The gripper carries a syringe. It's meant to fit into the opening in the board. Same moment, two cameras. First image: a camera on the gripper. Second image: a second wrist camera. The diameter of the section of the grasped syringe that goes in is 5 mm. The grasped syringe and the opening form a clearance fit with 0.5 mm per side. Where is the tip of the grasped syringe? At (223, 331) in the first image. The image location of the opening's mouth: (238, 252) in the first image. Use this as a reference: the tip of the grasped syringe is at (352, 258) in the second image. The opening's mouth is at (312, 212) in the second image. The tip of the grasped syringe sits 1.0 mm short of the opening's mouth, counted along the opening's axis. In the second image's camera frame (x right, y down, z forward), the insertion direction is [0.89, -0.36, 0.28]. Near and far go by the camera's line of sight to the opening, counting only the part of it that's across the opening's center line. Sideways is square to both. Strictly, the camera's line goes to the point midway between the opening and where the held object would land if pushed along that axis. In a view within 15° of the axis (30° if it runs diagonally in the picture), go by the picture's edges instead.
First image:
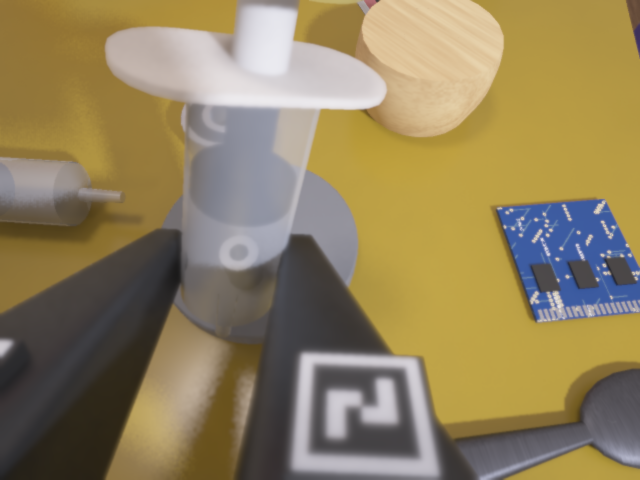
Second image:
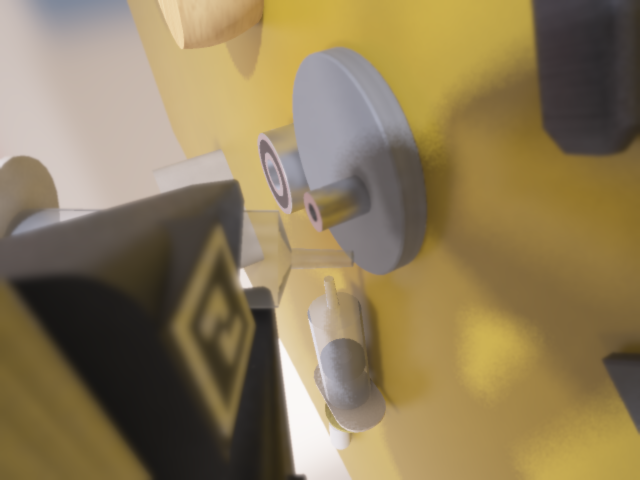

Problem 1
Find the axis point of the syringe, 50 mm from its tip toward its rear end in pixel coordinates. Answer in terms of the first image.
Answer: (243, 185)
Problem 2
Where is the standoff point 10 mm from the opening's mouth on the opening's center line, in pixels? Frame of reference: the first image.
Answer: (233, 236)
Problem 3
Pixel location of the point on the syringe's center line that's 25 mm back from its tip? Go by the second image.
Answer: (248, 258)
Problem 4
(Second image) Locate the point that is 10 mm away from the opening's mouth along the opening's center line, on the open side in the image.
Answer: (281, 224)
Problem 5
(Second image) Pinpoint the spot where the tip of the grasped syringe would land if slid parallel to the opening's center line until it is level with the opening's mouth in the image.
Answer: (356, 257)
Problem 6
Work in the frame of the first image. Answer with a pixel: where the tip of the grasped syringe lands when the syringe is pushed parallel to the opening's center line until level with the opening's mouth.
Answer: (223, 332)
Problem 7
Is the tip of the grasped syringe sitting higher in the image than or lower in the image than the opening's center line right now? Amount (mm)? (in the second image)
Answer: lower, 15 mm
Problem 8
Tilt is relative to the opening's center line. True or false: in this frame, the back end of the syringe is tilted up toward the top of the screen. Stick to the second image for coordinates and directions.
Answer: True
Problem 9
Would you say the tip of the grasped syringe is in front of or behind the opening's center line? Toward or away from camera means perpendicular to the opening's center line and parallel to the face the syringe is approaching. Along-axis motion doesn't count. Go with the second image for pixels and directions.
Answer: in front
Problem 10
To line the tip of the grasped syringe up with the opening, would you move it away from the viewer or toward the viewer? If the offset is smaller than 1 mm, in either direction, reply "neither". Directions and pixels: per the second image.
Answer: away
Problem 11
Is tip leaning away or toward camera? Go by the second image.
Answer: toward
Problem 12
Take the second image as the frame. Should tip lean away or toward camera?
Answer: away
